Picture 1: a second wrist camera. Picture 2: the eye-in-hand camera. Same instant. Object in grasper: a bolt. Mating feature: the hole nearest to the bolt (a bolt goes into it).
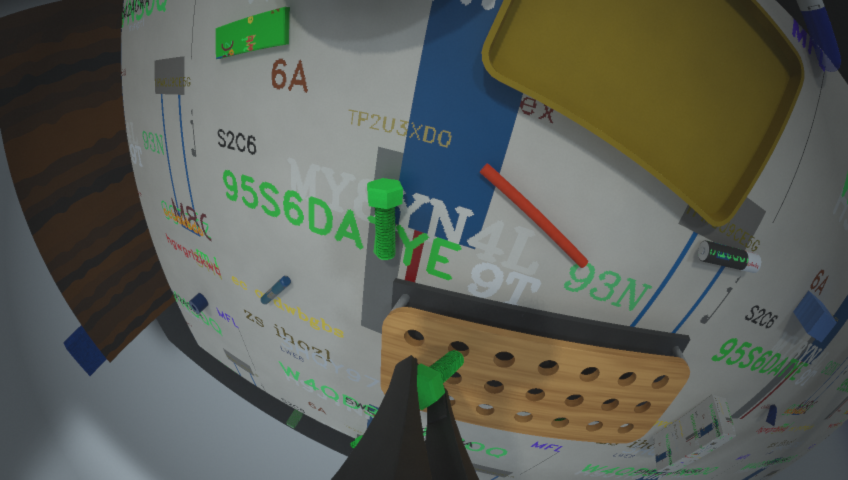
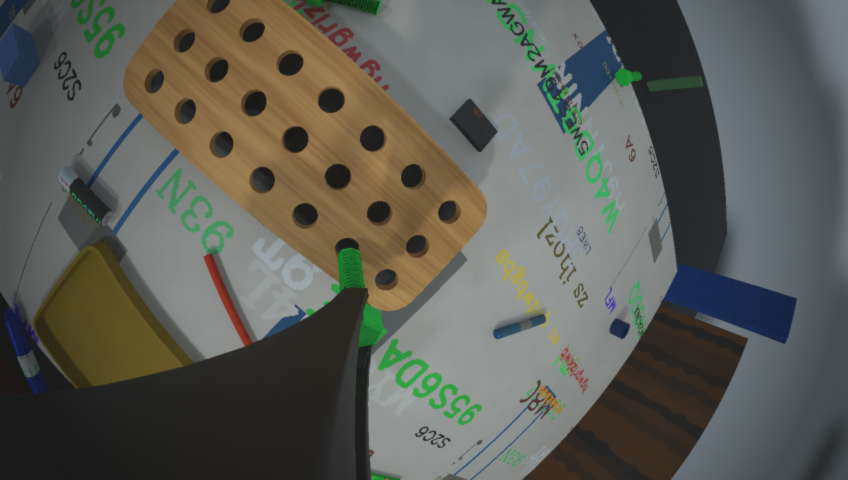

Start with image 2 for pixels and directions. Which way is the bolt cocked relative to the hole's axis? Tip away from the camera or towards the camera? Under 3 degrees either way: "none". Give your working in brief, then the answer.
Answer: If it were straight, the bolt would be seen about 22° from end-on
It's seen about 44° from end-on
Its rear end leans 44 - 22 = 22° away from the camera, so its tip points towards the camera
Answer: towards
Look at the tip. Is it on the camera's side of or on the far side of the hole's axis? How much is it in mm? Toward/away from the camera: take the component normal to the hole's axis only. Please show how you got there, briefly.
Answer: Image 2: tip at (349, 255), hole at (347, 249)
Image 1: tip at (455, 359), hole at (458, 349)
Let g be the gap along the axis, d the offset away from image 2's camera, and s the offset to the right in image 2
s ≈ 0.4 mm
In image 2 it looks 2.6 mm out along the axis: 0.35 g + 0.94 d = 2.6
In image 1 it looks 5.0 mm out along the axis: 0.66 g - 0.48 d + 0.58 s = 5.0
Solving: g = 7.3 mm, d = 0.1 mm
Answer: far side, 0.1 mm
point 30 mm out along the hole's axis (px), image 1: (445, 391)
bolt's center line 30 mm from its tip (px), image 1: (426, 382)
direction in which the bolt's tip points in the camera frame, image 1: [0.48, 0.01, 0.88]
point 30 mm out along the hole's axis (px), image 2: (351, 279)
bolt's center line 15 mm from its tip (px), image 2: (351, 283)
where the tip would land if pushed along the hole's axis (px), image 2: (348, 249)
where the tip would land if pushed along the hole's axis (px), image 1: (458, 349)
